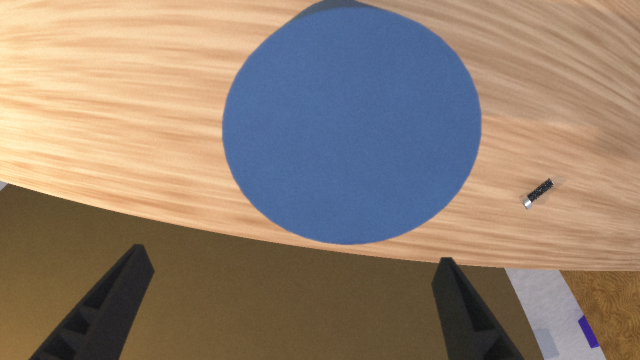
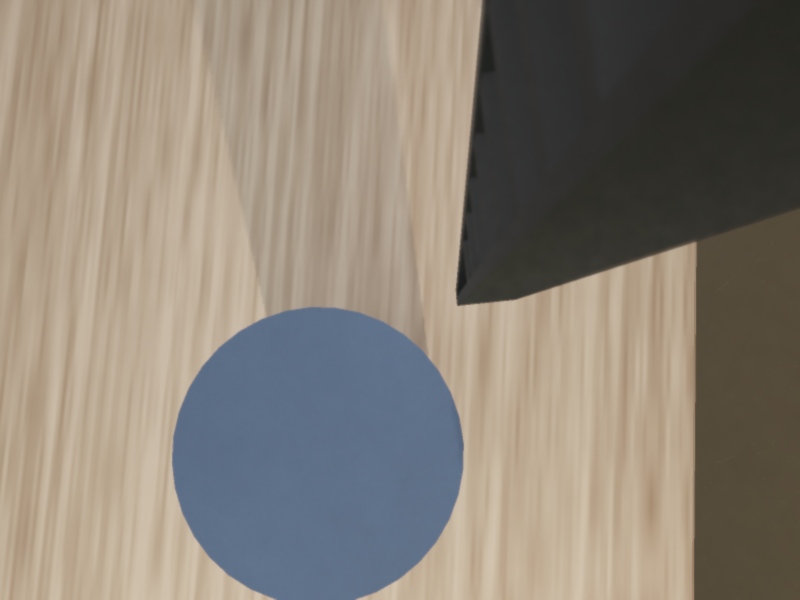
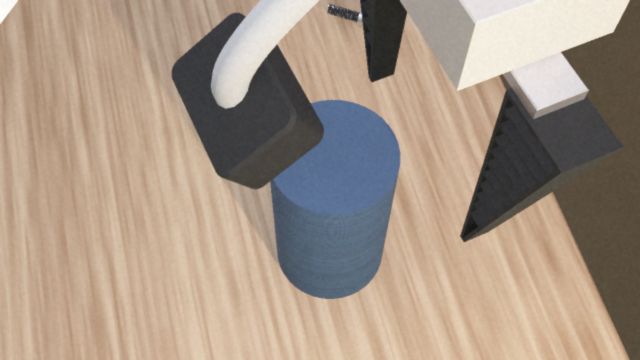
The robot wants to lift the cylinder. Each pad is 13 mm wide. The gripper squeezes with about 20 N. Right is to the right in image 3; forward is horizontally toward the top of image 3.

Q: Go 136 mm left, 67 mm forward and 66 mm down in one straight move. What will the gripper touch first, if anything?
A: The cylinder
